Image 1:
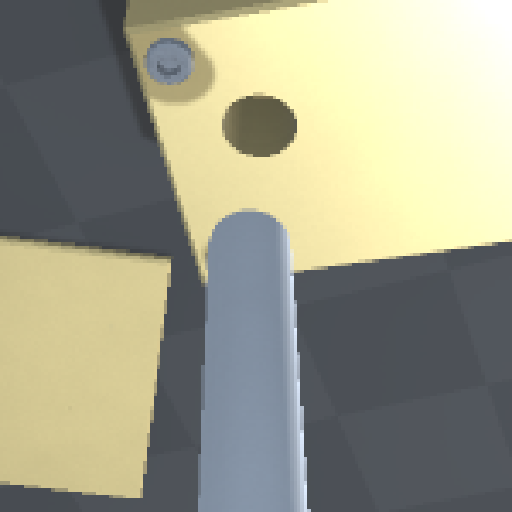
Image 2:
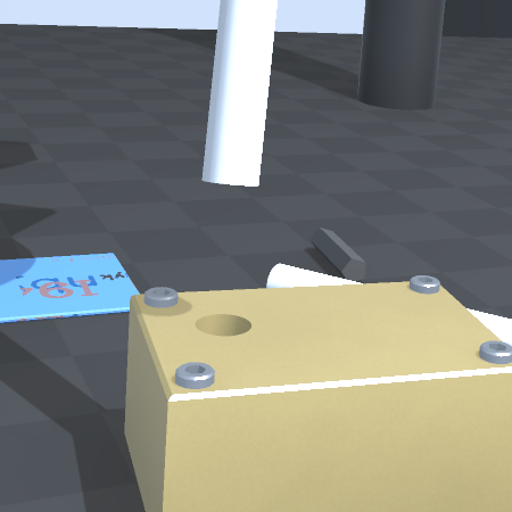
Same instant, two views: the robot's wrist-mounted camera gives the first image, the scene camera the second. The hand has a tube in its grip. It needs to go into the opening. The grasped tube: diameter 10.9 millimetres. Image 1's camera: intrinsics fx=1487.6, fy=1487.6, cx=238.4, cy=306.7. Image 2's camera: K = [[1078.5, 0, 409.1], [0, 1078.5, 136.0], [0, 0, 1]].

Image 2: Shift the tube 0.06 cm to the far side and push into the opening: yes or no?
No. That move goes the wrong way. Swing the tube's rear end 2 deg left and 12 deg to the near side, pivoting on its tip. Shift the tube 0.06 cm to the near side. Then slide it straight in.
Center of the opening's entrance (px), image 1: (259, 126)
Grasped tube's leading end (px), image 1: (249, 246)
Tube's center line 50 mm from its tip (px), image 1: (252, 467)
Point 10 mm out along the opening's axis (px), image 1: (257, 165)
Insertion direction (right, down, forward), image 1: [0.04, -0.66, 0.75]
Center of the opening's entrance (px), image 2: (223, 324)
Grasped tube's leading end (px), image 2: (230, 182)
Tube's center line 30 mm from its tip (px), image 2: (246, 28)
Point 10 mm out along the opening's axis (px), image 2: (226, 277)
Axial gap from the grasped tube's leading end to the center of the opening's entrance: 2.92 cm
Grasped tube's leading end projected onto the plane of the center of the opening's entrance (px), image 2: (221, 323)
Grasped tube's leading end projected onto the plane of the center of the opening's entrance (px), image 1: (257, 122)
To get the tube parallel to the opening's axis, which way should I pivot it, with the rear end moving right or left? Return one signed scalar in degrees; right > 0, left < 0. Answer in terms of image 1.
-2
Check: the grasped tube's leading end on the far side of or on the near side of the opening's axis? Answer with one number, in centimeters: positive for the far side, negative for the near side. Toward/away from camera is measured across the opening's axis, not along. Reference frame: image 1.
-0.06
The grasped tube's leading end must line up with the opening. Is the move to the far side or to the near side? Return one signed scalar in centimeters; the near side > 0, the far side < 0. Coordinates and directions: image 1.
-0.06
